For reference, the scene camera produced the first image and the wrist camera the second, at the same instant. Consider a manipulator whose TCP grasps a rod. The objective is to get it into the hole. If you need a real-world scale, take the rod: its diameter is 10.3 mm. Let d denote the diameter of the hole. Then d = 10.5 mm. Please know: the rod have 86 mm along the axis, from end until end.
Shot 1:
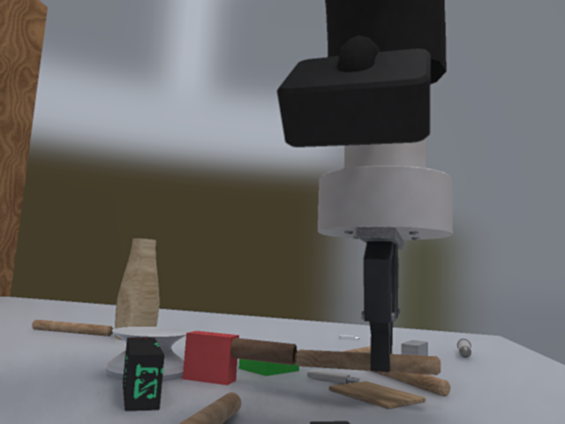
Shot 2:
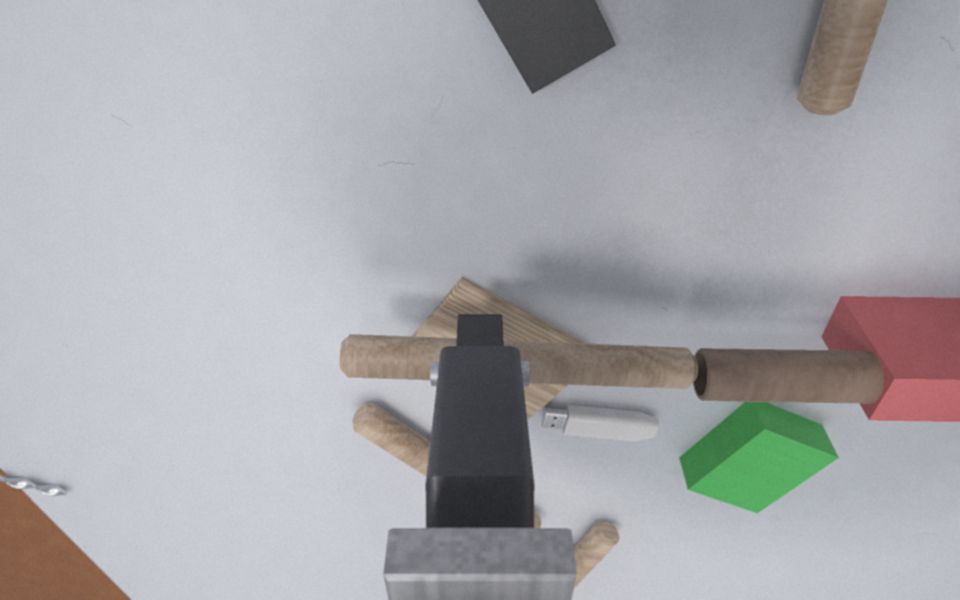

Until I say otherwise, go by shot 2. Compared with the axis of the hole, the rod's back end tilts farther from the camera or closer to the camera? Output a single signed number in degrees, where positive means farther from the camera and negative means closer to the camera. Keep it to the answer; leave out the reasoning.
-7

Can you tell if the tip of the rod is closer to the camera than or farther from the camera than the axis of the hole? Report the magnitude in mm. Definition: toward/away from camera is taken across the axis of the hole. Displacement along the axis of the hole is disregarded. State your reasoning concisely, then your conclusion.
Shot 2: tip at [691, 368], hole at [699, 374]
Shot 1: tip at [296, 357], hole at [294, 354]
Let g be the gap along the axis, d the offset away from shot 2's camera, and s the offset downward in shot 2
s ≈ -1.4 mm
In shot 2 it looks 1.8 mm out along the axis: 0.95 g + 0.31 d = 1.8
In shot 1 it looks 1.8 mm across the axis (down is positive): 0.57 d - 0.82 s = 1.8
Solving: g = 1.5 mm, d = 1.1 mm
Final answer: farther, 1.1 mm

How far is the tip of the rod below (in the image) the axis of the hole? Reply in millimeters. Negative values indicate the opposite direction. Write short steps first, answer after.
Tip at [691, 368], hole at [699, 374]
Gap along the axis ≈ 1.6 mm
Pushed straight in, it lands at [698, 368]
Its miss has a component of 5.8 px up in the image
Scale that way ≈ 4.06 px/mm
Offset = 5.8 / 4.06 = 1.4 mm
Final answer: -1.4

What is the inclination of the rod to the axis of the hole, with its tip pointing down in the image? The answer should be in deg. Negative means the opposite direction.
1
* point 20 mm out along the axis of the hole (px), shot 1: [326, 358]
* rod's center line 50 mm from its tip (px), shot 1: [376, 362]
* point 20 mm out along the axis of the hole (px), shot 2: [618, 372]
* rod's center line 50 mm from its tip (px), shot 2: [492, 360]
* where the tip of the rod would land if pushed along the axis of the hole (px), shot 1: [294, 357]
